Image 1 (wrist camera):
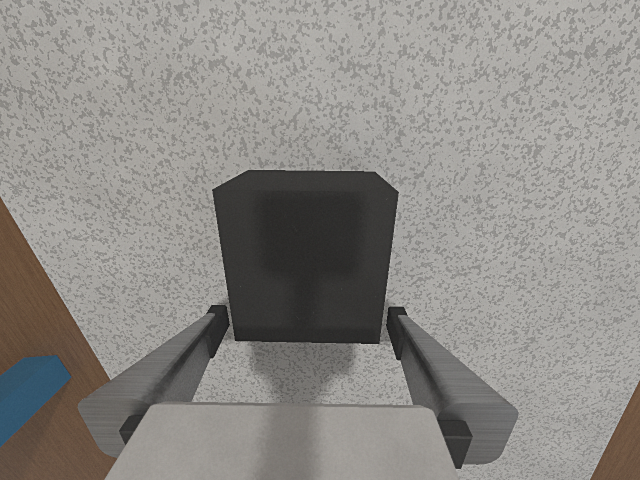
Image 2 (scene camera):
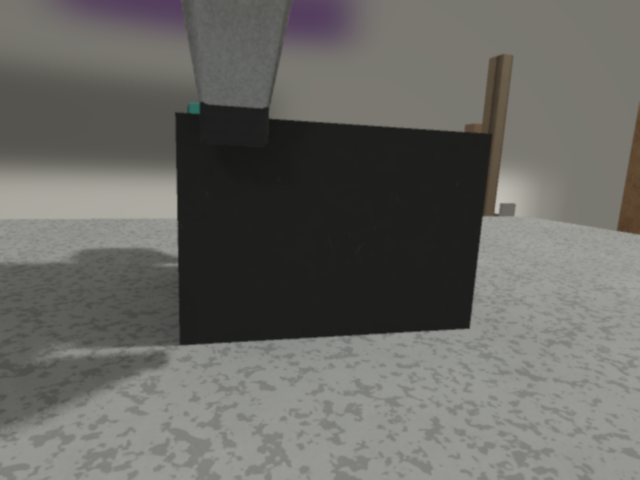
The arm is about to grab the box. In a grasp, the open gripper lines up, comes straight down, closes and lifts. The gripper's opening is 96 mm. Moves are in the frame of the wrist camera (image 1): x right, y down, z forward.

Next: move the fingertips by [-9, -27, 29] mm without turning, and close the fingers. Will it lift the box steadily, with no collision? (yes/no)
no
